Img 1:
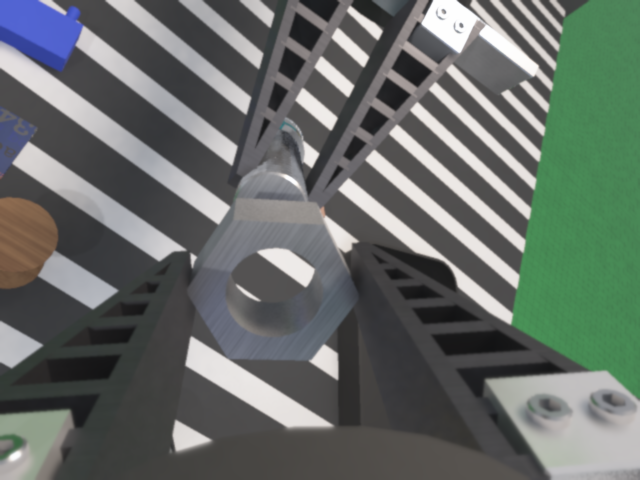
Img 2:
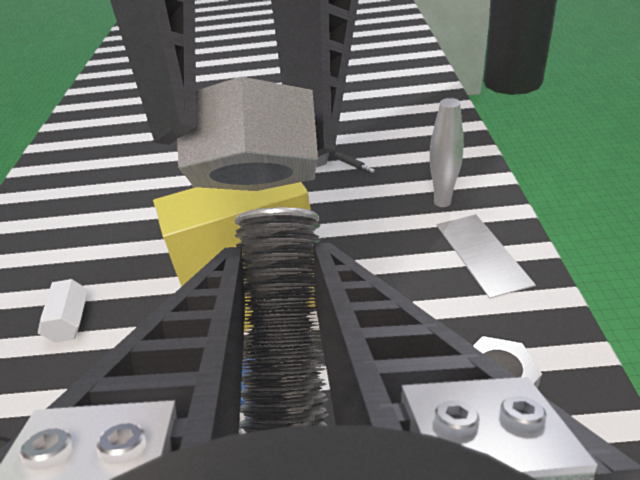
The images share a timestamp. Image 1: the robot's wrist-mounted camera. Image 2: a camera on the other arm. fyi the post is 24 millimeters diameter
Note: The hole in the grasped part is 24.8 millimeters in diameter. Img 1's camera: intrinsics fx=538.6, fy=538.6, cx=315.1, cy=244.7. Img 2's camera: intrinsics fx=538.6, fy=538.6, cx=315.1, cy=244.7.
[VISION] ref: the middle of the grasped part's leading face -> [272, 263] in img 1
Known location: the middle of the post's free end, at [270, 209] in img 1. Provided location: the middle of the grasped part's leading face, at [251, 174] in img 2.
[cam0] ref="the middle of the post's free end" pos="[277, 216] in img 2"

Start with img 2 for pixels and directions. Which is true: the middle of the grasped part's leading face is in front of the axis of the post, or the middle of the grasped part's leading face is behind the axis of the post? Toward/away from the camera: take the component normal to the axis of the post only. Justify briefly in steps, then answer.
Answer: Img 2: leading end at [251, 174], post at [277, 216]
Img 1: leading end at [272, 263], post at [270, 209]
Let g be the gap along the axis, d the offset away from img 2's camera, and s the offset to the right in img 2
s ≈ -7.0 mm
In img 2 it looks 12.6 mm out along the axis: 0.98 g - 0.21 d = 12.6
In img 1 it looks 15.8 mm out along the axis: 0.28 g + 0.86 d - 0.43 s = 15.8
Solving: g = 15.0 mm, d = 10.0 mm
Answer: Behind
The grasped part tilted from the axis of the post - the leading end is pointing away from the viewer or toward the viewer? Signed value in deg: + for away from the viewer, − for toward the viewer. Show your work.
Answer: Leading end at [251, 174]
20 mm back along its center line: [247, 109]
If it were straight, that would be at [250, 110]
The difference has a component of 0.6 px toward the viewer
At about 1.33 px/mm, that's 0.6 / 1.33 = 0.5 mm
Its tail end leans asin(0.5 / 20) = 1° that way, so its leading end points away from the viewer
Answer: 1
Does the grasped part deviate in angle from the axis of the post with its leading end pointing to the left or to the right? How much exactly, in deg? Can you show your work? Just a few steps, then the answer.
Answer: Leading end at [251, 174]
20 mm back along its center line: [247, 109]
If it were straight, that would be at [250, 110]
The difference has a component of 2.5 px to the left
At about 3.33 px/mm, that's 2.5 / 3.33 = 0.8 mm
Its tail end leans asin(0.8 / 20) = 2° that way, so its leading end points to the right
Answer: 2 degrees right
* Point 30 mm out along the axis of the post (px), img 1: [268, 242]
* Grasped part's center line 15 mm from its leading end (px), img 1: [274, 285]
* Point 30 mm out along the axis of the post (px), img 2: [274, 113]
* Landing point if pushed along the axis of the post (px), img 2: [252, 224]
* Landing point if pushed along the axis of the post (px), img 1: [273, 246]
